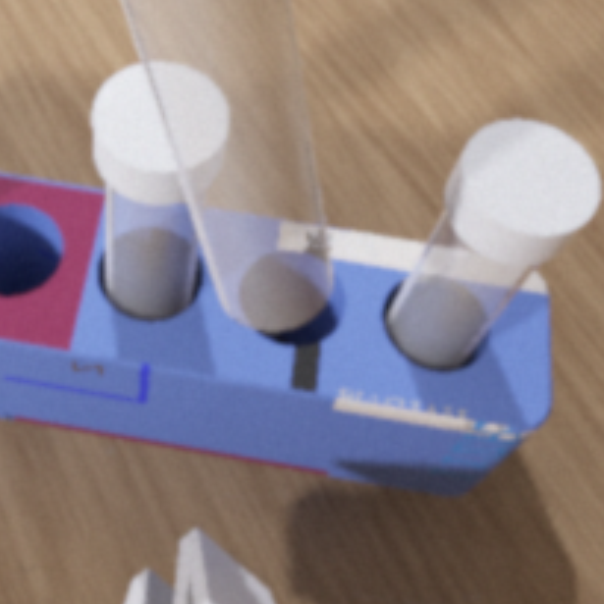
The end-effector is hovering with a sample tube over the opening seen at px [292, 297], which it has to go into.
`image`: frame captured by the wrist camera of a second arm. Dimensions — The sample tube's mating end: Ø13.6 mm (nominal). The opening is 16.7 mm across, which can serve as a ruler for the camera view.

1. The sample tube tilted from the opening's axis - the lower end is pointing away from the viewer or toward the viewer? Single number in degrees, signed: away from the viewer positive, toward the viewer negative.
-1

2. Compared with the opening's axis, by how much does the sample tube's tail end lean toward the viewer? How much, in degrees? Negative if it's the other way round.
-1

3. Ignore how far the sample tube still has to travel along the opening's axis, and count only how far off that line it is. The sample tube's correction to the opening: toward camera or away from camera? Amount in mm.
Away from camera, 17.1 mm.

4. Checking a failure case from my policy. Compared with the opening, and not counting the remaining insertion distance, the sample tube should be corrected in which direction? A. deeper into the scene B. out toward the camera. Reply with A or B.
A

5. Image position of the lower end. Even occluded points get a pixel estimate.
(275, 285)

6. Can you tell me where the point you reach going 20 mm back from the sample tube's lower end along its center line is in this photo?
(250, 179)

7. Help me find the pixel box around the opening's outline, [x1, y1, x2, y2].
[238, 250, 346, 347]

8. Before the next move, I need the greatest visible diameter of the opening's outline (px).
109

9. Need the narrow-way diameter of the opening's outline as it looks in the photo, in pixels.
95

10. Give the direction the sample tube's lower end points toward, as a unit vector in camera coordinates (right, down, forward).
[0.21, 0.58, 0.79]

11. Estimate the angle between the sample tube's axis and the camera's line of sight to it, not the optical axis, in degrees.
33

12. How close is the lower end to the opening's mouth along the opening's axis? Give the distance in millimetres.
33.6 mm

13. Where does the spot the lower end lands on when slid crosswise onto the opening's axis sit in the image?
(333, 177)

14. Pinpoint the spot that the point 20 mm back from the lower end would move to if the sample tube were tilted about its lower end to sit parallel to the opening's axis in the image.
(303, 193)

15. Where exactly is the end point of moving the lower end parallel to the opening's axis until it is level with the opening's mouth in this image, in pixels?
(243, 390)

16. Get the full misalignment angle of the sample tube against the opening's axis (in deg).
16
